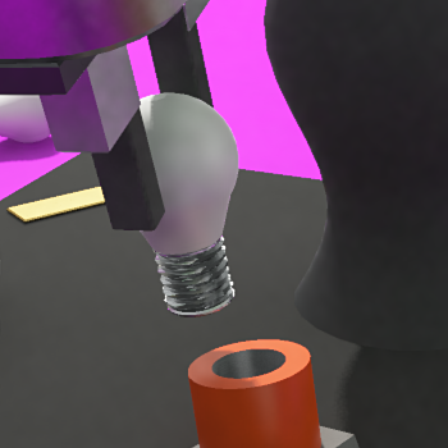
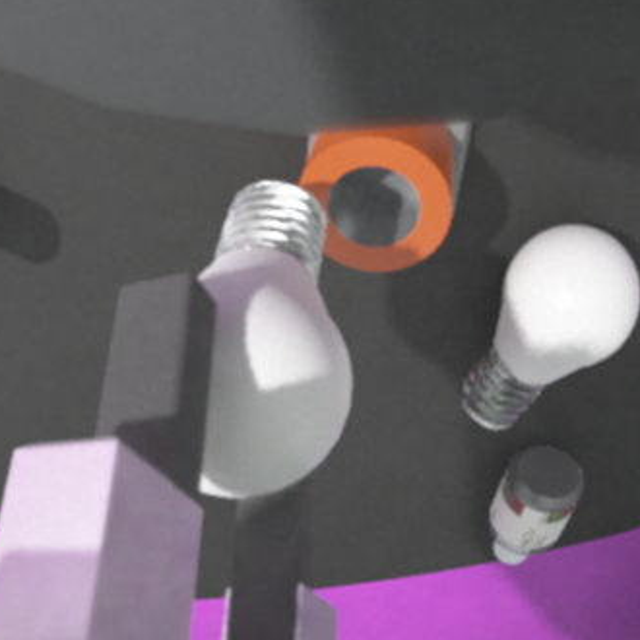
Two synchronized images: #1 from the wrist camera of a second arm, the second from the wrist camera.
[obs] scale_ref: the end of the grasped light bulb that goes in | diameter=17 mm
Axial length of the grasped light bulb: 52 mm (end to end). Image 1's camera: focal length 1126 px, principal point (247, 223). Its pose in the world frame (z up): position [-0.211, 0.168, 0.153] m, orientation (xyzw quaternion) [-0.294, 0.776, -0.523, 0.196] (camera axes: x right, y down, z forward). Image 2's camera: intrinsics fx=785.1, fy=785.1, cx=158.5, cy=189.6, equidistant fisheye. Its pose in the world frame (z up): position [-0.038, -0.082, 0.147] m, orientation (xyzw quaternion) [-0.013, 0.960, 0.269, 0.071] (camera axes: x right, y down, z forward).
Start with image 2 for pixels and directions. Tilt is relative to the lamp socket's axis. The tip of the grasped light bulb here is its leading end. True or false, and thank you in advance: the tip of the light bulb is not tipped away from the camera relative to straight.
True
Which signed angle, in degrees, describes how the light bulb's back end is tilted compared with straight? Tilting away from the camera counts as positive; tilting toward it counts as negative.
+7°
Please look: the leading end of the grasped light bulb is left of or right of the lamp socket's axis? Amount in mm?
left, 16 mm
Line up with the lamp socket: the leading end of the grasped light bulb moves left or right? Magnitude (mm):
right, 16 mm
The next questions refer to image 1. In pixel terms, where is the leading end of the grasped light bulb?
(200, 301)
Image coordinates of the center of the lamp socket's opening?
(248, 363)
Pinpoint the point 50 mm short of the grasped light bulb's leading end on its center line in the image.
(158, 105)
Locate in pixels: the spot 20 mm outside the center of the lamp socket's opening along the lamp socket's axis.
(237, 281)
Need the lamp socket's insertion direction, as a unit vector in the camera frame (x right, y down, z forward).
[0.14, 0.96, 0.26]
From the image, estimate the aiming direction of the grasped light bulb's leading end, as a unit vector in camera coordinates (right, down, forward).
[0.17, 0.90, 0.39]
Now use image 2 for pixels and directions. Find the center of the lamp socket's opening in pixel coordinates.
(373, 207)
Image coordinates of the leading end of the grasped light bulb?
(278, 216)
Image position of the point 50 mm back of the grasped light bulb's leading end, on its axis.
(218, 467)
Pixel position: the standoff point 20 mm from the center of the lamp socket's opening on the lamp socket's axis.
(361, 271)
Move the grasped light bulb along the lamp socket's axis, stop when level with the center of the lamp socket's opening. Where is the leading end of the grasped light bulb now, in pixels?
(291, 181)
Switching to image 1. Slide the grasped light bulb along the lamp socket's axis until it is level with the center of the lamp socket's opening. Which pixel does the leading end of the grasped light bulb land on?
(208, 348)
